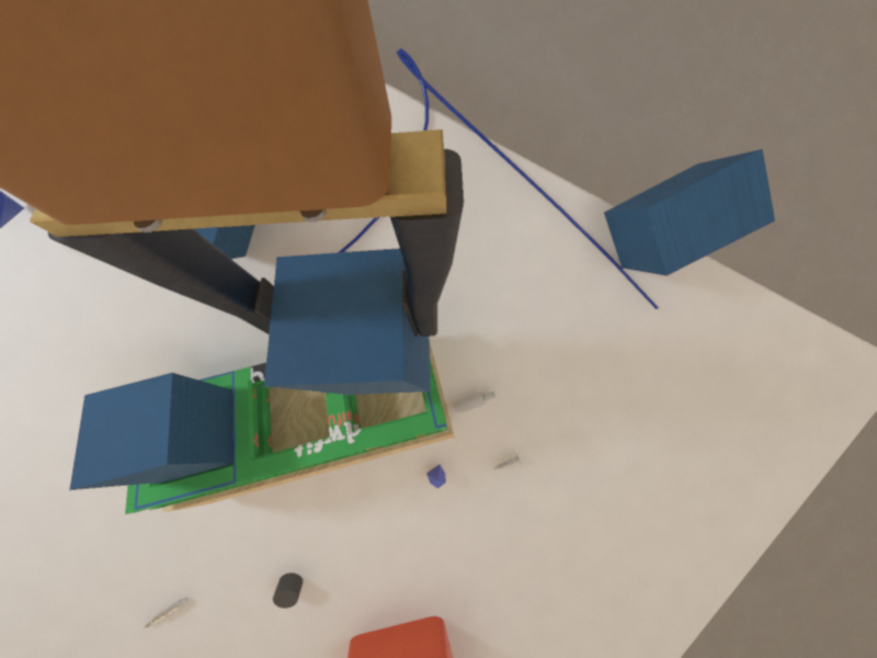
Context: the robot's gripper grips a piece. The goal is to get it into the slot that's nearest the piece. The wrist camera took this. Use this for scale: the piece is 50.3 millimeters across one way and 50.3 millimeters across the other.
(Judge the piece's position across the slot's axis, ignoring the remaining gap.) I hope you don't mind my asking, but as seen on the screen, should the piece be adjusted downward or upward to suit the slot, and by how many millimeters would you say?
Downward, 12.7 mm

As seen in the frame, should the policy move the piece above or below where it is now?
Below

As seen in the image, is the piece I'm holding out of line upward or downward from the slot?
upward

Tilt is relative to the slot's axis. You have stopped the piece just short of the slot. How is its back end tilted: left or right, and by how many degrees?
Left, 2°

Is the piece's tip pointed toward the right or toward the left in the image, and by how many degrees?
Toward the right, 2°

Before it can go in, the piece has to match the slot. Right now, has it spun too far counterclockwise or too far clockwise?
clockwise

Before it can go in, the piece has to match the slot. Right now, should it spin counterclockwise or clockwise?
counterclockwise

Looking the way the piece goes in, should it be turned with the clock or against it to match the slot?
Against it

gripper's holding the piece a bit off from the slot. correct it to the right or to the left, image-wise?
to the left

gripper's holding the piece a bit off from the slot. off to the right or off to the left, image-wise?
to the right

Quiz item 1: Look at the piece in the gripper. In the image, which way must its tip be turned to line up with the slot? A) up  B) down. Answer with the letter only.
B

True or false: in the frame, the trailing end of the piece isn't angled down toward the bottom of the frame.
False

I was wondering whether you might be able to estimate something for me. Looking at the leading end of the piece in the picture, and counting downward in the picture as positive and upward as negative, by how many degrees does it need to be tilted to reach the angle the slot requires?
+7°
